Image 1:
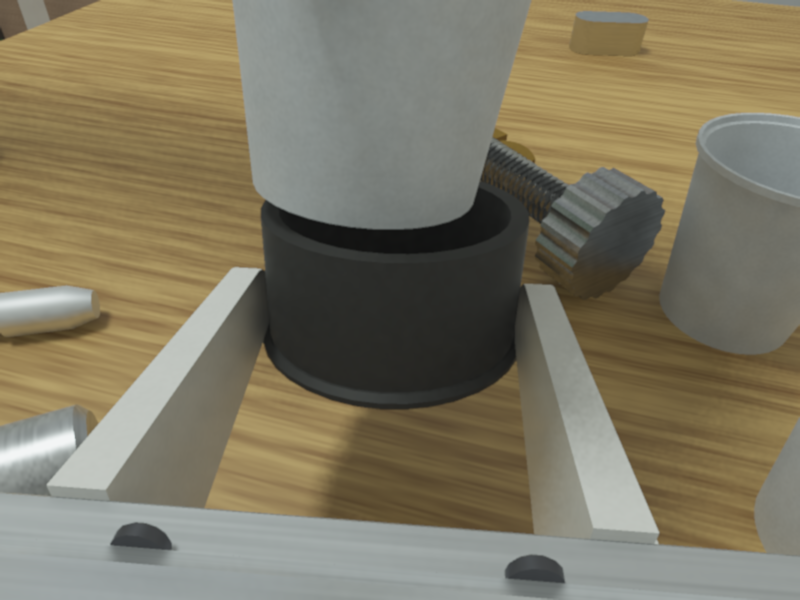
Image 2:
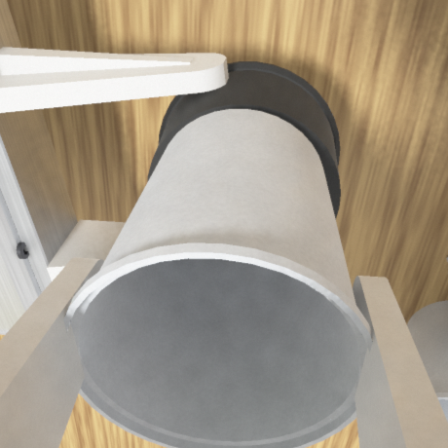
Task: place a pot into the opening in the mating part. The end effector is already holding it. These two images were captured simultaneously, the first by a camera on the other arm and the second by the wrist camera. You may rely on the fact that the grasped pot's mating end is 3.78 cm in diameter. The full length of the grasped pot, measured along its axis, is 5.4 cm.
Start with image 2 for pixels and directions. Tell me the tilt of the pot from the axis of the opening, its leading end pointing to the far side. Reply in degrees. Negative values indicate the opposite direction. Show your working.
If it were straight, the pot would be seen about 29° from end-on
It's seen about 34° from end-on
Its back end leans 34 - 29 = 5° to the far side, so its leading end points to the near side
Answer: -5
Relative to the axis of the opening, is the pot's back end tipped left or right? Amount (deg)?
0 degrees
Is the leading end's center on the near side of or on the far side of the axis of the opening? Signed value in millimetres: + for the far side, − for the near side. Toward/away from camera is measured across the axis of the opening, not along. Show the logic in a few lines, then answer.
Image 2: leading end at (241, 186), opening at (242, 199)
Image 1: leading end at (365, 184), opening at (395, 206)
Let g be the gap along the axis, d the offset away from image 2's camera, and s the offset to the right in image 2
s ≈ -0.7 mm
In image 2 it looks -2.8 mm out along the axis: 0.5 g + 0.87 d = -2.8
In image 1 it looks 3.7 mm out along the axis: 0.94 g - 0.1 d + 0.33 s = 3.7
Solving: g = 3.6 mm, d = -5.3 mm
Answer: -5.3
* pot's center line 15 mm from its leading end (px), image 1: (372, 95)
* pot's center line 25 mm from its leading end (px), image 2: (231, 256)
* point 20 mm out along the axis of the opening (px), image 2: (236, 245)
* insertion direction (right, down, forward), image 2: [0.08, -0.62, 0.78]
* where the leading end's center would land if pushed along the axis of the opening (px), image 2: (242, 178)
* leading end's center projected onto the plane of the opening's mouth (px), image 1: (365, 204)
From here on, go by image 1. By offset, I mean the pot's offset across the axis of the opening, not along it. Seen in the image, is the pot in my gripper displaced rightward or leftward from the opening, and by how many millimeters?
Leftward, 5.3 mm
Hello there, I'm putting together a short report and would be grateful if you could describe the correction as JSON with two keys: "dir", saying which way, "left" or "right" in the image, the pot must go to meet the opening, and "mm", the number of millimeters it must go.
{"dir": "right", "mm": 5.3}
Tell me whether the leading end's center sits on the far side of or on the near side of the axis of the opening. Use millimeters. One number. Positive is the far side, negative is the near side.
0.9
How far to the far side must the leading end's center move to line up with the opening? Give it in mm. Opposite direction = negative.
-0.9
